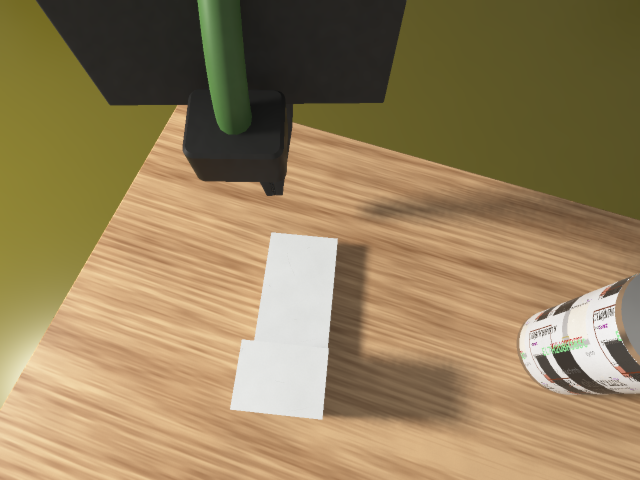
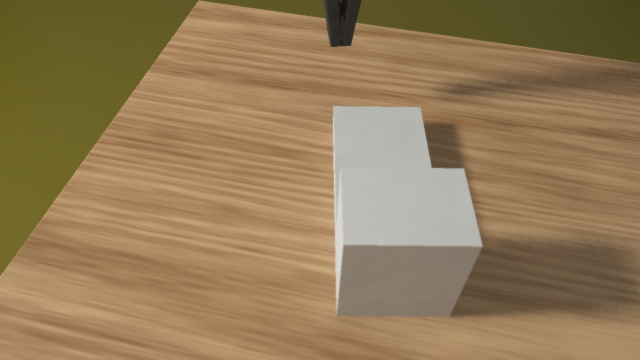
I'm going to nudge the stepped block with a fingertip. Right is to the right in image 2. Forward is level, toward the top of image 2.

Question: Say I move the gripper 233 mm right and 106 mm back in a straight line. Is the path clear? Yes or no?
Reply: No
